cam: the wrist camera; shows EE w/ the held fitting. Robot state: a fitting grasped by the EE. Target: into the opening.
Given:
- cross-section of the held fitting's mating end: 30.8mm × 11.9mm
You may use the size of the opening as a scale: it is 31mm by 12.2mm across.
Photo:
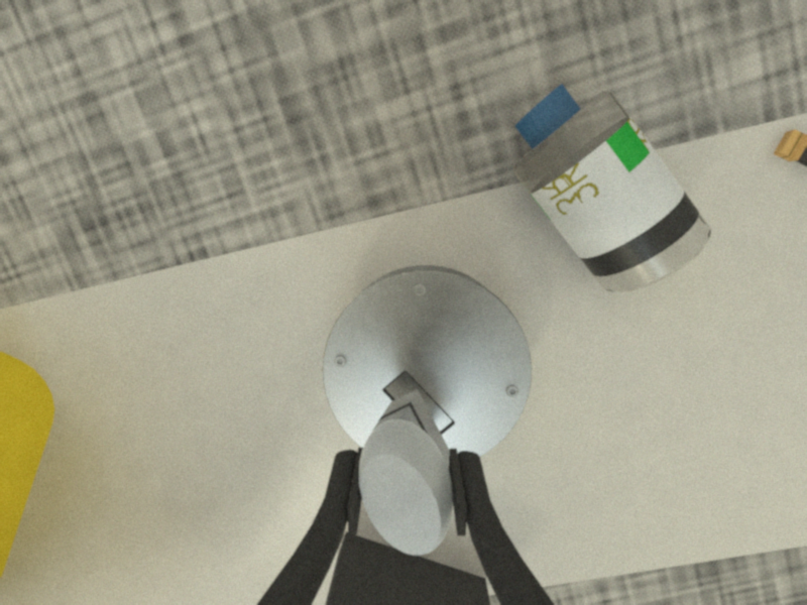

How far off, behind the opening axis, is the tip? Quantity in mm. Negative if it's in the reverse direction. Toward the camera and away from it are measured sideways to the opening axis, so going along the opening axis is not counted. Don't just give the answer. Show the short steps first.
Tip at [422, 429], opening at [418, 406]
Gap along the axis ≈ 17.1 mm
Pushed straight in, it lands at [422, 410]
Its miss has a component of 3.5 px away from the viewer
Scale that way ≈ 2.15 px/mm
Offset = 3.5 / 2.15 = 1.6 mm
Answer: 1.6
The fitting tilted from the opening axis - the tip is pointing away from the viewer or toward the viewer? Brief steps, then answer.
If it were straight, the fitting would be seen about 28° from end-on
It's seen about 21° from end-on
Its back end leans 28 - 21 = 7° toward the viewer, so its tip points away from the viewer
Answer: Away
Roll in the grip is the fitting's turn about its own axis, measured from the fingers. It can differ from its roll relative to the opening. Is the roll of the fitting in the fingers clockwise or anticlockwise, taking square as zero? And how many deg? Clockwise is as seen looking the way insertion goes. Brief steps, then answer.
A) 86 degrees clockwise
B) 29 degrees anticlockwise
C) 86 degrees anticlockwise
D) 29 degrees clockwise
Across its tip, its midline runs from [410, 435] to [435, 423]
Square in the fingers, that would run from [408, 428] to [437, 430]
So it's rolled about 29° anticlockwise
Answer: B
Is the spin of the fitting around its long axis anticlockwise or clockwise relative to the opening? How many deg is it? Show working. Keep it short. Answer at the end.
Across its tip, its midline runs from [410, 435] to [435, 423]
Matched to the opening, that would run from [412, 438] to [433, 420]
So it's rolled about 13° clockwise
Answer: 13 degrees clockwise
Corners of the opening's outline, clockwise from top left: [384, 390], [405, 372], [452, 422], [432, 439]
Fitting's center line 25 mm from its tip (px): [414, 456]
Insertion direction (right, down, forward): [0.05, -0.17, 0.98]
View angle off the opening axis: 25 degrees
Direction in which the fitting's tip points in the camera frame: [0.16, -0.04, 0.99]
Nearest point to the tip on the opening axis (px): [418, 425]
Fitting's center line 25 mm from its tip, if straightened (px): [423, 466]
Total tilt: 10 degrees
